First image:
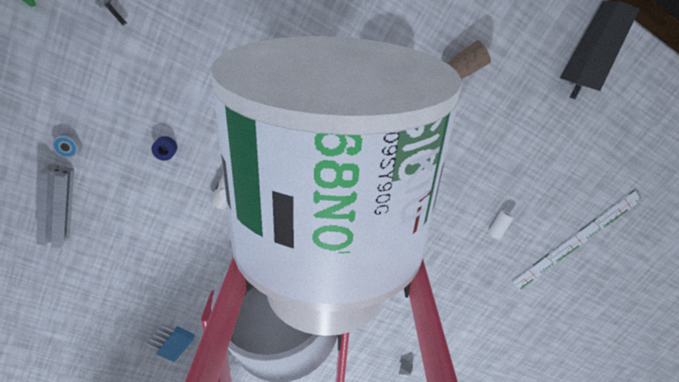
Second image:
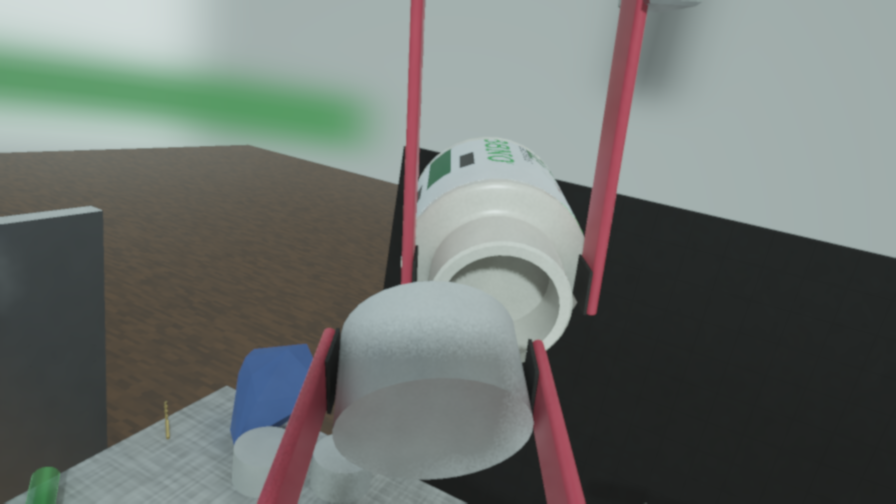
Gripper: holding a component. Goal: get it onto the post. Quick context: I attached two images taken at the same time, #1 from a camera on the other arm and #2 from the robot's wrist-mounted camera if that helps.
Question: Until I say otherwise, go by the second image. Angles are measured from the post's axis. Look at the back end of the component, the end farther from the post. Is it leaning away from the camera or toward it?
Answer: Away
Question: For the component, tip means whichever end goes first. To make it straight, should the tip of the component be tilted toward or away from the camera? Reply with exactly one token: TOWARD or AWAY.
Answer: AWAY
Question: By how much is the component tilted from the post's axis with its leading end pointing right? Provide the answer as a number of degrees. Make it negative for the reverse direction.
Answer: -4
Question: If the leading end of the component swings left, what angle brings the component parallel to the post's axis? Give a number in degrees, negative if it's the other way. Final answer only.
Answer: -4
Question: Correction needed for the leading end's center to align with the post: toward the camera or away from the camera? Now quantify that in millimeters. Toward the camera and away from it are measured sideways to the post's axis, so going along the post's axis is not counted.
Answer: Toward, 2.5 mm
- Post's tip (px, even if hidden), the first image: (326, 287)
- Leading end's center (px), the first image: (273, 296)
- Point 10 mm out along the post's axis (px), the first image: (325, 305)
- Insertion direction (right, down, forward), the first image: [0.05, -0.83, -0.55]
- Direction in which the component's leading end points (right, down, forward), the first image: [-0.05, -0.63, -0.78]
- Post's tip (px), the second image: (499, 308)
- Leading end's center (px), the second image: (428, 340)
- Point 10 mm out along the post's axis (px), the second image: (502, 328)
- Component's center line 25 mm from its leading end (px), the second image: (433, 422)
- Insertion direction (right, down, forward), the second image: [0.01, -0.43, 0.90]
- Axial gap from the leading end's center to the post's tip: 11.2 mm
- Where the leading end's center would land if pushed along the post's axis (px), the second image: (430, 317)
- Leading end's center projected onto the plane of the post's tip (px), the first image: (272, 275)
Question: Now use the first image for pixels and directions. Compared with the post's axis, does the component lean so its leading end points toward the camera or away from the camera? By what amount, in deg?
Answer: Toward, 17 deg
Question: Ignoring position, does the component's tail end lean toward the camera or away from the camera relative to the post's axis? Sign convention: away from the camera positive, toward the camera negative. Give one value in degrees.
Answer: 17
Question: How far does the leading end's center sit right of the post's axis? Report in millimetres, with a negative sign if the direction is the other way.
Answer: -19.5
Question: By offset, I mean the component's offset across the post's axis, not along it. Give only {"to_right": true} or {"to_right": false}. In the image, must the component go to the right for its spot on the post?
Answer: {"to_right": true}
